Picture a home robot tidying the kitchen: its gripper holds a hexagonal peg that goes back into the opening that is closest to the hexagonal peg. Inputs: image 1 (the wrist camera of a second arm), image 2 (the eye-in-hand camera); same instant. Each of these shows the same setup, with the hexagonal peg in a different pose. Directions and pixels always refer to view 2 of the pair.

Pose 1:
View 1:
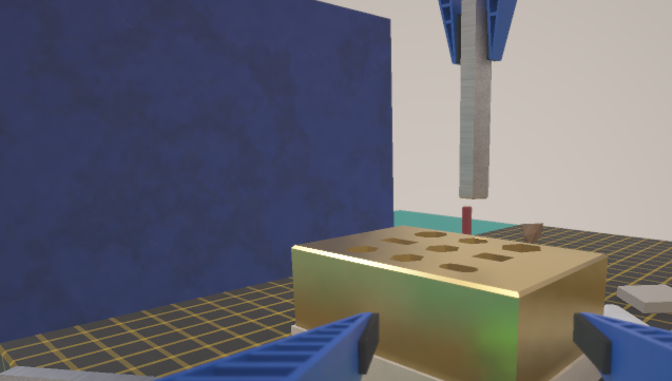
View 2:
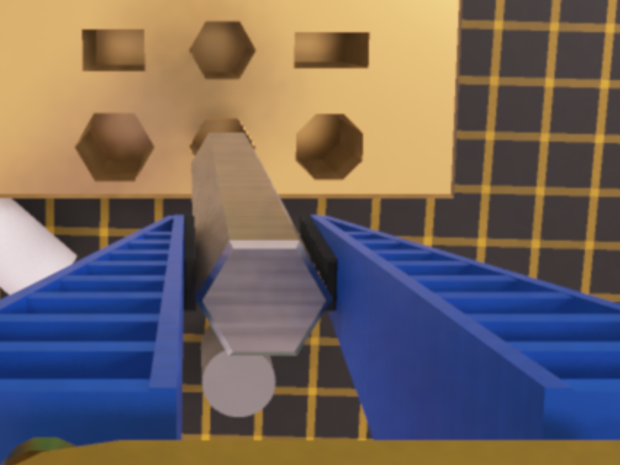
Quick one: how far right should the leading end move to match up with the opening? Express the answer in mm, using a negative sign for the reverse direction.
0.0
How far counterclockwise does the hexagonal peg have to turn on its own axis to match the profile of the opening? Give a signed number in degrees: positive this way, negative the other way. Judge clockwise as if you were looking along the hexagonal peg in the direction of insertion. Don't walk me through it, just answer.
0
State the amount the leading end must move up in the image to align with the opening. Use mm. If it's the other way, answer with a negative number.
0.0
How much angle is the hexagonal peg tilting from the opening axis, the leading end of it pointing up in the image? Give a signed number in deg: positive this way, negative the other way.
0
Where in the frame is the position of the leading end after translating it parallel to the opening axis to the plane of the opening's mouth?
(222, 147)

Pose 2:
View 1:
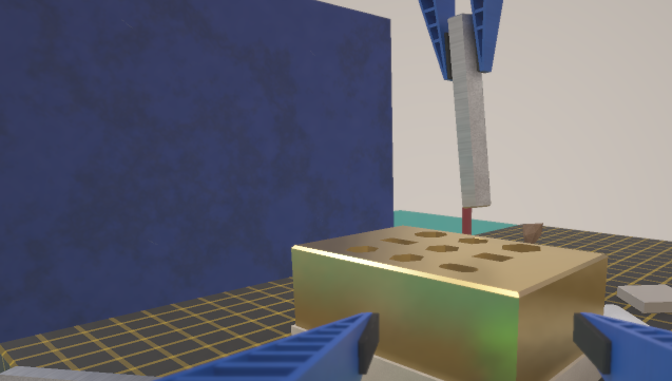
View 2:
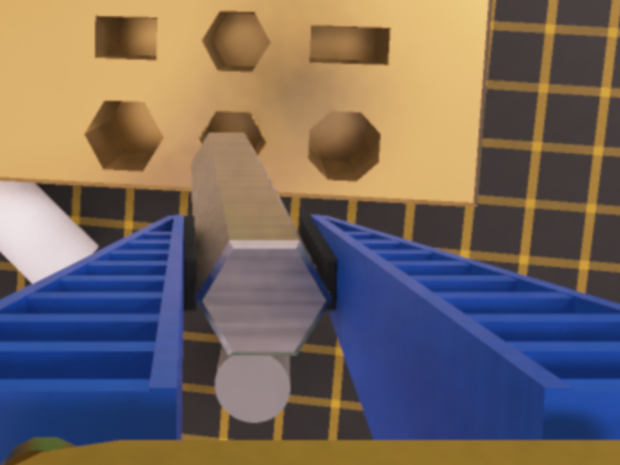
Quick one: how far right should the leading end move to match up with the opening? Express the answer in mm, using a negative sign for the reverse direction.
0.3
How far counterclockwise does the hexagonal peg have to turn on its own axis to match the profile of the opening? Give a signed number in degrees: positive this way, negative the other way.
-2
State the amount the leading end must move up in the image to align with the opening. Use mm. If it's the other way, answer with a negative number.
2.8
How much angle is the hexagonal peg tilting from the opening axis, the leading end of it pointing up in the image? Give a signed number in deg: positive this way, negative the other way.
1
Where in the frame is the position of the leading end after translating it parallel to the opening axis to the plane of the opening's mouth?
(230, 151)

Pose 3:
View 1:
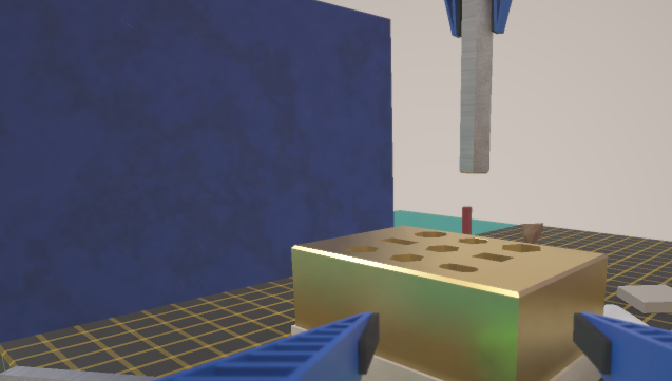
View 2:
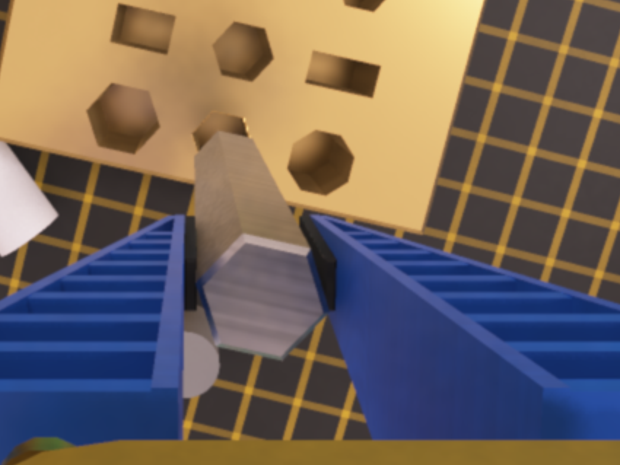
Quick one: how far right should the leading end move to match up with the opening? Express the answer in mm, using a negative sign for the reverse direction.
0.0
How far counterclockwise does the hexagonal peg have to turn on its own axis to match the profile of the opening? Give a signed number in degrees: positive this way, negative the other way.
0
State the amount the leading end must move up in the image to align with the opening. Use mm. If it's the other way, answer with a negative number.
0.1
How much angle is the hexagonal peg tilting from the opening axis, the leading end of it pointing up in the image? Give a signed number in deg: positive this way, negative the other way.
0
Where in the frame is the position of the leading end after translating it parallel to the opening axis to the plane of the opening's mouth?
(222, 141)

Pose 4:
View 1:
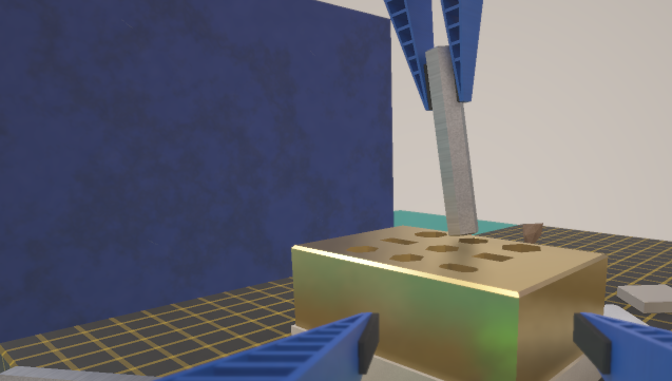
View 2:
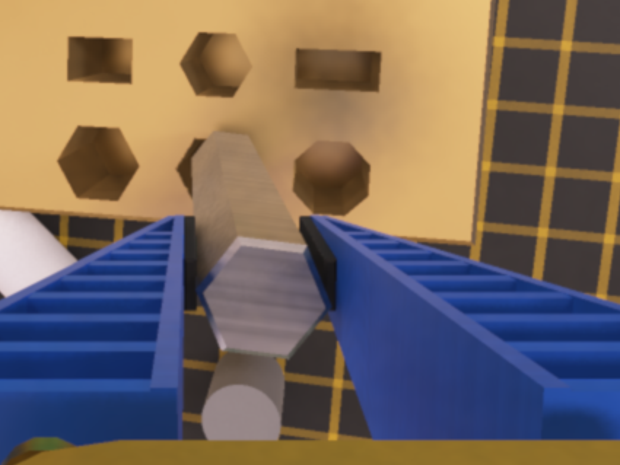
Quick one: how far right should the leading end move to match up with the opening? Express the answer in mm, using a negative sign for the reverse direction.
-4.2
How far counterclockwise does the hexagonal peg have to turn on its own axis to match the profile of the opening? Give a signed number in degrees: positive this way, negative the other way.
6
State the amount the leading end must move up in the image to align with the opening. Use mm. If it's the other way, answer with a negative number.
-3.0
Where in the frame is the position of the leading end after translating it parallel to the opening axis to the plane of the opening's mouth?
(227, 159)
